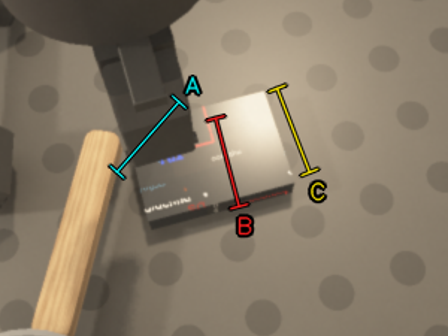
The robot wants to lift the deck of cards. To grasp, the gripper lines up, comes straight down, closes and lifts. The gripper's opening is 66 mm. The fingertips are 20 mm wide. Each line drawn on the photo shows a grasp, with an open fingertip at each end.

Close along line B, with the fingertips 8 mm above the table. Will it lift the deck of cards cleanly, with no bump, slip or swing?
No.
